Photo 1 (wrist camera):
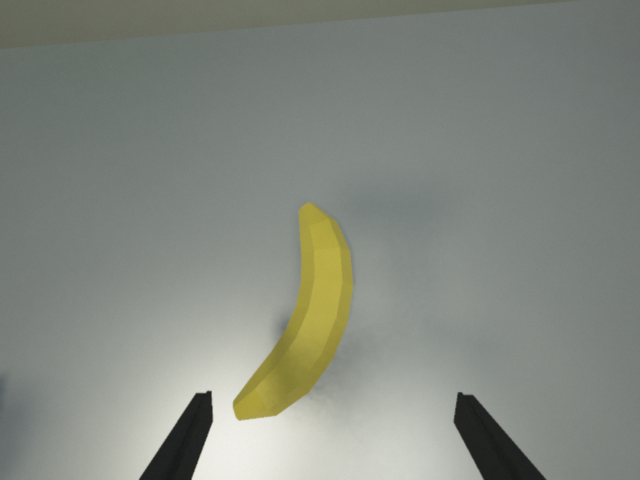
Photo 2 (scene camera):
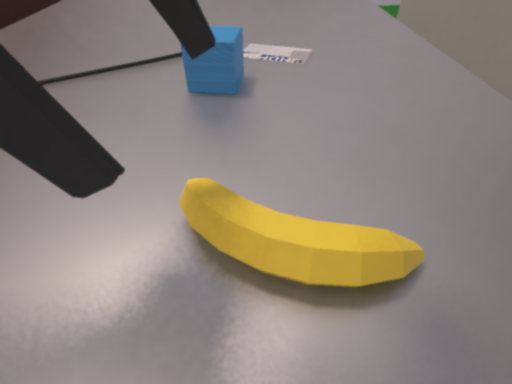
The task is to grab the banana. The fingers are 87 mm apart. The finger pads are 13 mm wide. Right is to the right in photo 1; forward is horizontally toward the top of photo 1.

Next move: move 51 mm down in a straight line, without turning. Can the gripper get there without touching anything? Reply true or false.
true
